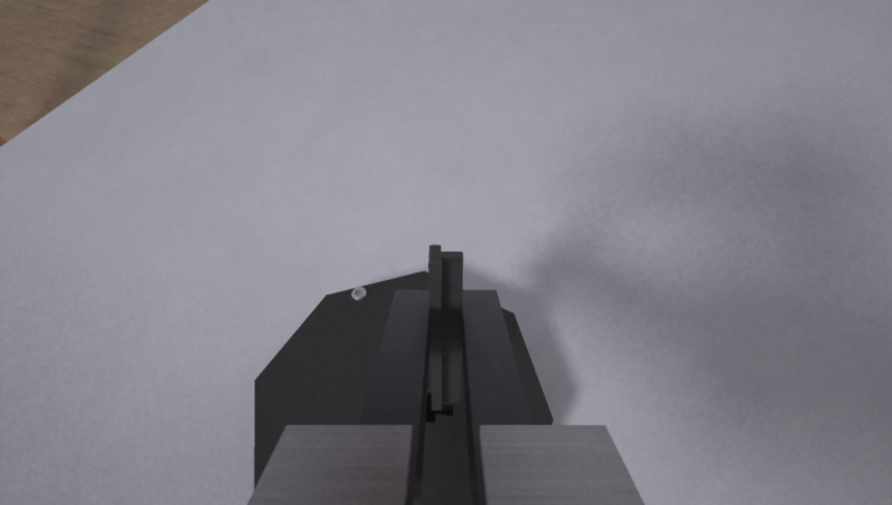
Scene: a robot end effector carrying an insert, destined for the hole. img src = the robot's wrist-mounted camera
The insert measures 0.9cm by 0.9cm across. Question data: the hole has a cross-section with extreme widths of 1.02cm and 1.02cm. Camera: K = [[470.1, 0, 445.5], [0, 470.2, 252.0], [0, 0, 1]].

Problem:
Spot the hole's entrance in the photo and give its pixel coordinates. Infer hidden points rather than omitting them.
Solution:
(439, 408)

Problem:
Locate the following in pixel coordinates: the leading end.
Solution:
(445, 400)

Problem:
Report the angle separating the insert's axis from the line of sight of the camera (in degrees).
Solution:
39°

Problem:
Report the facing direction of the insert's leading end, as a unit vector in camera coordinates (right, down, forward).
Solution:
[0.00, 0.84, 0.55]

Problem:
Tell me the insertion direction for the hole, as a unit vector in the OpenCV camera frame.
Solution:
[0.08, 0.58, 0.81]

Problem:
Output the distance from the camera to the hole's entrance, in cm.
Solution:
17.3 cm

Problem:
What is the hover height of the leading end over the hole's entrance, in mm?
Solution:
11.6 mm

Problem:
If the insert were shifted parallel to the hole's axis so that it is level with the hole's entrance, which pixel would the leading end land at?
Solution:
(448, 411)

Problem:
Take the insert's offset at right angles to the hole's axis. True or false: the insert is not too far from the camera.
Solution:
True

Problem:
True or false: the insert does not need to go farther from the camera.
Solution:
False

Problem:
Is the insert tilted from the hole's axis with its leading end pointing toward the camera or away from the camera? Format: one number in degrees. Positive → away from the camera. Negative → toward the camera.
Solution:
-19

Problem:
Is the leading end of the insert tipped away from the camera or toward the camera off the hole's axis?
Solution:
Toward

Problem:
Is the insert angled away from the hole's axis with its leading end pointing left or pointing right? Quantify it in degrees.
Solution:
Left, 10°

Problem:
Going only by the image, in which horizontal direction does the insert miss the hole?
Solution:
Rightward

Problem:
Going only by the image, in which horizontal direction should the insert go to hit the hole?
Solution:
Leftward

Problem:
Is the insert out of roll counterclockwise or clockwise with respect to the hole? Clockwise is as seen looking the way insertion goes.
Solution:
Counterclockwise
